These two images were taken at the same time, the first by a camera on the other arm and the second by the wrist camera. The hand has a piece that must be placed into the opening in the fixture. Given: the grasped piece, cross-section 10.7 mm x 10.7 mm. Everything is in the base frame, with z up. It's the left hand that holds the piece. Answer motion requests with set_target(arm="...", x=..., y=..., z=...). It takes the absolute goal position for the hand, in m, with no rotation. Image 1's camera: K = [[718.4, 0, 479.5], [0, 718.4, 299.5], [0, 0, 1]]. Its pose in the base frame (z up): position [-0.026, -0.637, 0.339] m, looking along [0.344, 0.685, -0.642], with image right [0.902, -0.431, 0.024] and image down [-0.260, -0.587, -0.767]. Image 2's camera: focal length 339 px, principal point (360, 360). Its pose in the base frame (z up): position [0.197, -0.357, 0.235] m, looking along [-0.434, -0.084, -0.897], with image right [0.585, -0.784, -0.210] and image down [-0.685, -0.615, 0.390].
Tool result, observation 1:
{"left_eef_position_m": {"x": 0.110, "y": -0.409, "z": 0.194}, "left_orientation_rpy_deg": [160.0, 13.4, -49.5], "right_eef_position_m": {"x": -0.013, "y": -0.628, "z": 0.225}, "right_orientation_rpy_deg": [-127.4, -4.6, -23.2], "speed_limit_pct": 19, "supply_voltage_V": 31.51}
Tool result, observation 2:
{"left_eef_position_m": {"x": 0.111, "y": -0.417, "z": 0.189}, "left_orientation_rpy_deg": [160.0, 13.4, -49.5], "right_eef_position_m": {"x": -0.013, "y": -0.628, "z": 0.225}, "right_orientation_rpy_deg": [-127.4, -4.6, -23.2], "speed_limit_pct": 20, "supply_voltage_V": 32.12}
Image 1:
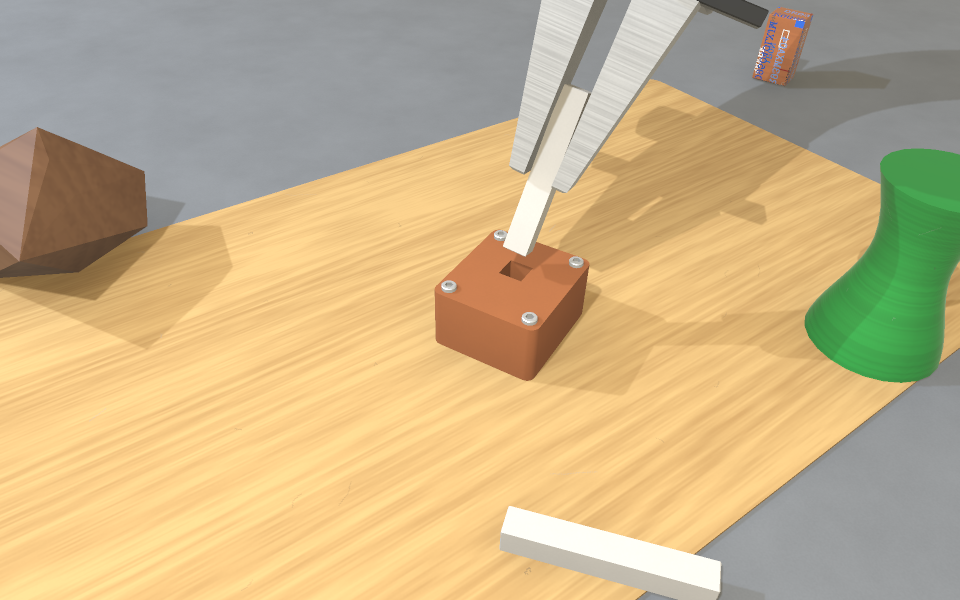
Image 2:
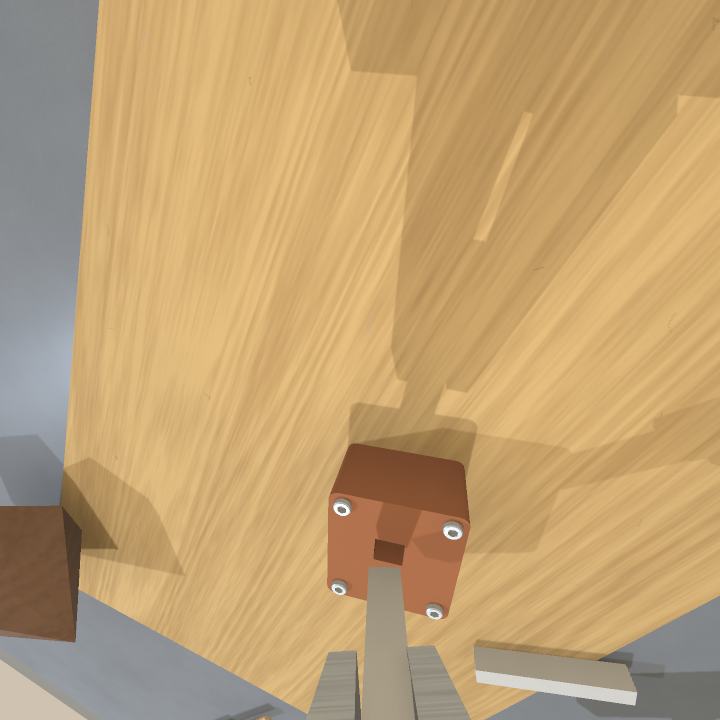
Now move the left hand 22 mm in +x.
set_target(arm="left", x=0.133, y=-0.417, z=0.189)
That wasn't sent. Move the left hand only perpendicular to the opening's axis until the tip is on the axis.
set_target(arm="left", x=0.111, y=-0.417, z=0.189)
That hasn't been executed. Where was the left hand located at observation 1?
{"x": 0.110, "y": -0.409, "z": 0.194}
